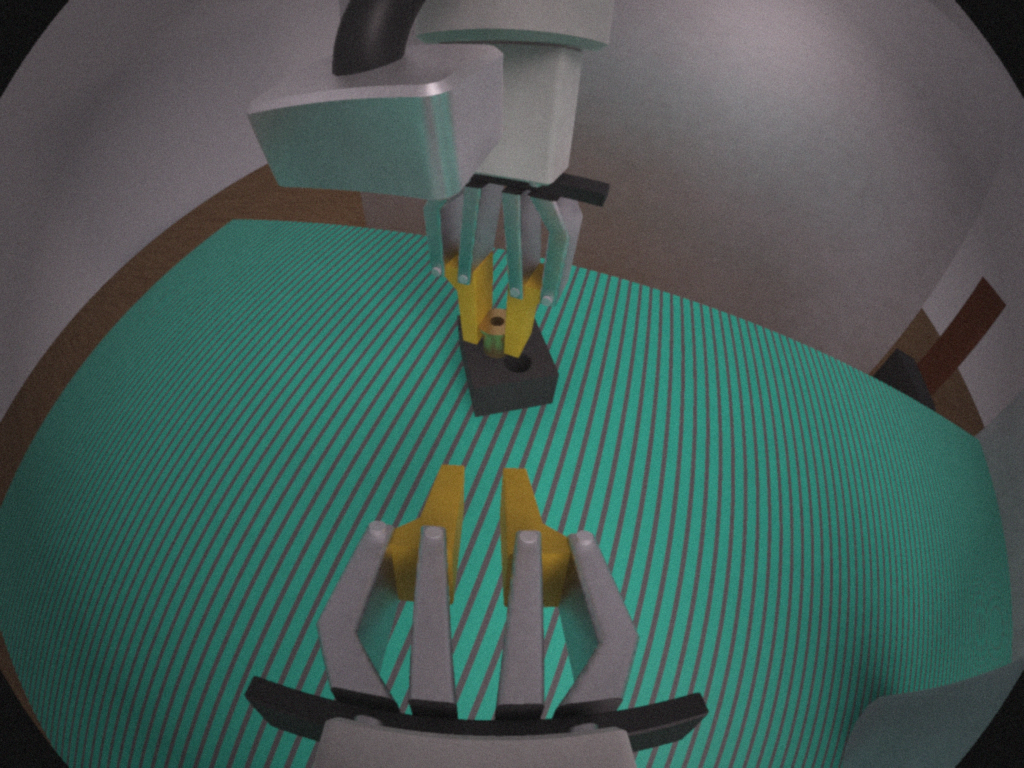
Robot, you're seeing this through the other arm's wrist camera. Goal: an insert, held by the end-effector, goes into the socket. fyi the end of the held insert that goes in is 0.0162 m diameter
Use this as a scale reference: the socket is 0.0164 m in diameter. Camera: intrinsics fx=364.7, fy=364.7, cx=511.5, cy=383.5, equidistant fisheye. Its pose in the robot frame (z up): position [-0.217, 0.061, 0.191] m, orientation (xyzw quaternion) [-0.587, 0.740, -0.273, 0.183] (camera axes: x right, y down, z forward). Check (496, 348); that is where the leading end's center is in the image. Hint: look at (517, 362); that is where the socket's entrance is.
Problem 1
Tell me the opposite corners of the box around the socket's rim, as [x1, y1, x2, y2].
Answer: [504, 352, 531, 372]

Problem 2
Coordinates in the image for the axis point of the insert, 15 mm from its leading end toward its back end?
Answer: (497, 329)

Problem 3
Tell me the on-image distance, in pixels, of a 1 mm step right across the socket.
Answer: 1.7

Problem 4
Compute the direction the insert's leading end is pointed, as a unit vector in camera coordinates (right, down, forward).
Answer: [-0.04, 0.61, 0.79]

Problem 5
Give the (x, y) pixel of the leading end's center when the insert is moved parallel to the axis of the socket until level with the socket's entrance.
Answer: (496, 355)

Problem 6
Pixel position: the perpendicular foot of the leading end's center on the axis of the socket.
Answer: (518, 354)

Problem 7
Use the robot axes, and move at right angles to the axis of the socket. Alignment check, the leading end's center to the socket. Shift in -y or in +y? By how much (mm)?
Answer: 11.2 mm -y

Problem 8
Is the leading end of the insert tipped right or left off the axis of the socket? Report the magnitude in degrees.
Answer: 1 deg right

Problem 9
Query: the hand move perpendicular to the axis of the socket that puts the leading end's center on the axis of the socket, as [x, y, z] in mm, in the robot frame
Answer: [-7.7, -11.2, 0.0]

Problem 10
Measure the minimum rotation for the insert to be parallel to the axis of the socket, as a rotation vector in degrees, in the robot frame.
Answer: [1, 0, 0]

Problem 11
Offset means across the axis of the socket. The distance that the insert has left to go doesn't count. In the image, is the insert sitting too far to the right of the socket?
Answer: No

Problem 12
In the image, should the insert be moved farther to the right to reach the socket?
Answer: Yes

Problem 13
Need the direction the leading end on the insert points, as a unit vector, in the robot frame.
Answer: [0.00, -0.01, -1.00]

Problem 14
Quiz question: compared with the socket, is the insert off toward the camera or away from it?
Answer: Away from it

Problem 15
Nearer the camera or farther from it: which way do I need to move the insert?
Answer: Nearer the camera.

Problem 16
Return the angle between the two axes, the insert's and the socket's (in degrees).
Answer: 1
